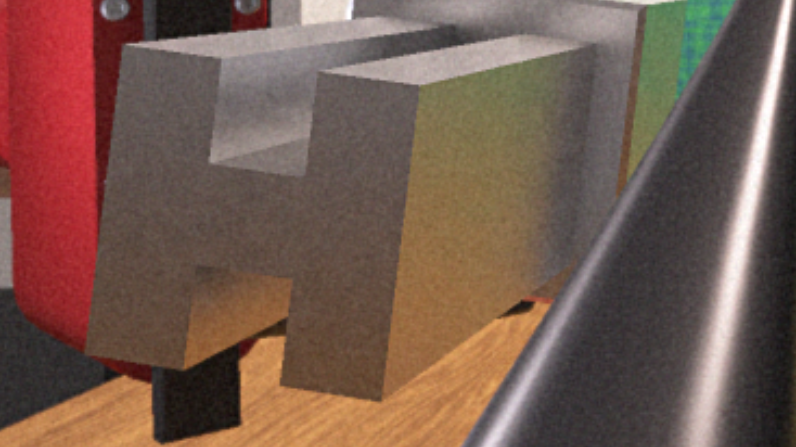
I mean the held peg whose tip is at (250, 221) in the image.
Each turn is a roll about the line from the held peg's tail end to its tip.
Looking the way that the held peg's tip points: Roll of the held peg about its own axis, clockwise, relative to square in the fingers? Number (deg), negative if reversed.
-9

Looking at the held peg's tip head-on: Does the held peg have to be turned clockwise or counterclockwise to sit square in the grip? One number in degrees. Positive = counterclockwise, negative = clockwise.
+9

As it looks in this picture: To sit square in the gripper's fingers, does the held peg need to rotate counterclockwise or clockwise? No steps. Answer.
Counterclockwise

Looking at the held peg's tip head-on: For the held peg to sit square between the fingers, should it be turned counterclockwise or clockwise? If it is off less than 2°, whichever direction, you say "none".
Counterclockwise
